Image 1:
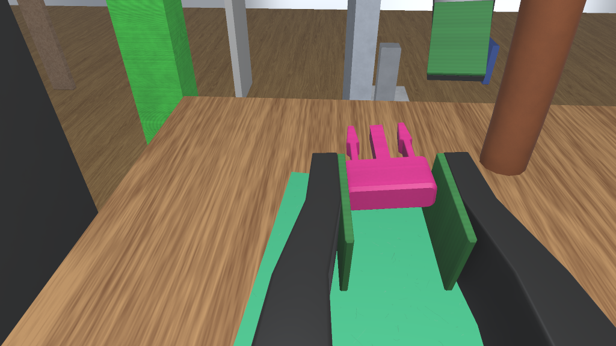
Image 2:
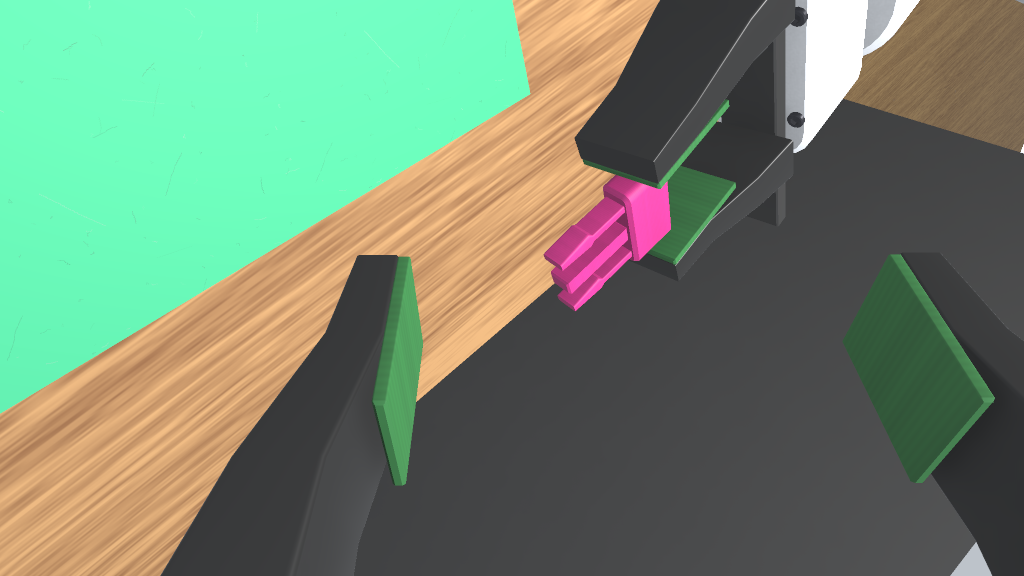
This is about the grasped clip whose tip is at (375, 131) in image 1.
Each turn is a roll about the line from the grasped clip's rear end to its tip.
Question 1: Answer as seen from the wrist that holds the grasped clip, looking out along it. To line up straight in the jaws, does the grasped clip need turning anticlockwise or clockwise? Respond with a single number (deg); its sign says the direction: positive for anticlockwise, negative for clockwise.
-5

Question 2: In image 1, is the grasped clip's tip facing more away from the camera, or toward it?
Away

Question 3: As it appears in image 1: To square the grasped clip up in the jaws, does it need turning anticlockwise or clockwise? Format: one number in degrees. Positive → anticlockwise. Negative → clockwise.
-5
